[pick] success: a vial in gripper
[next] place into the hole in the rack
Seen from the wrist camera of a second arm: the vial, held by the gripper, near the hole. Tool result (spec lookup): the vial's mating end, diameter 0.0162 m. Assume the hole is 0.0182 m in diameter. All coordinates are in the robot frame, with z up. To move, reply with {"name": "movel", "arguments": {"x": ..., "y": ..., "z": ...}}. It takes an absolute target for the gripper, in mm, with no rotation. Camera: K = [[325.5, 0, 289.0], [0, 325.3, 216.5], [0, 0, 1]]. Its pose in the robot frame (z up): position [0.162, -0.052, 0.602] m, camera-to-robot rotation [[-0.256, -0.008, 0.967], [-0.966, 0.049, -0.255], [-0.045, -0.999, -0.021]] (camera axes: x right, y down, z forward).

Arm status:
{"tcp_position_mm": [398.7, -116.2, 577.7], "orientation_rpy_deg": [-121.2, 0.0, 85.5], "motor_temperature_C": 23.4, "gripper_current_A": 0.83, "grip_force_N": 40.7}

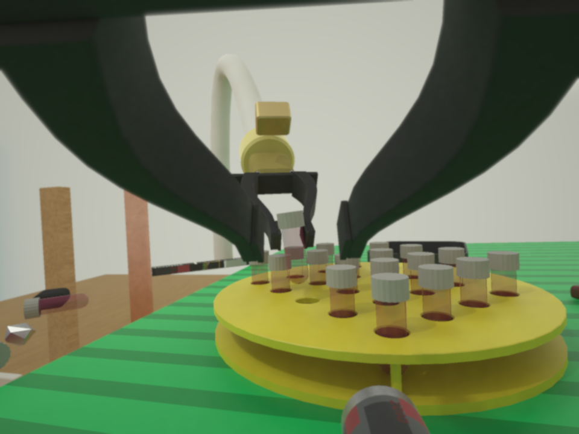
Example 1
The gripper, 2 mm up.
{"name": "movel", "arguments": {"x": 398.7, "y": -116.2, "z": 579.7}}
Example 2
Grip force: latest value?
40.7 N
